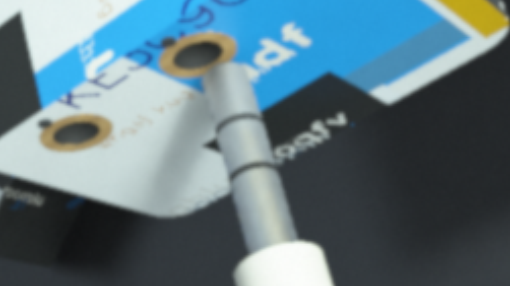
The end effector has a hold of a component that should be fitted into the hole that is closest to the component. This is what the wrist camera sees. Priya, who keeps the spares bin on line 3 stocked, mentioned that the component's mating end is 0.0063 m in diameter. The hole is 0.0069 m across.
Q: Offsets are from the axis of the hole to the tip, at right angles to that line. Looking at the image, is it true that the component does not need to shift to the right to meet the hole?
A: Yes
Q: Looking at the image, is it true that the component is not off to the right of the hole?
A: No
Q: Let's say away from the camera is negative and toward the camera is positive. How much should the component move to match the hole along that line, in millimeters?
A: +4.1 mm
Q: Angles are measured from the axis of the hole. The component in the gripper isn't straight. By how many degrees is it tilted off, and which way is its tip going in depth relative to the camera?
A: 5°, tip away from the camera
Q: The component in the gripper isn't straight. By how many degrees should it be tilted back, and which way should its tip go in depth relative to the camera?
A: 5°, tip toward the camera
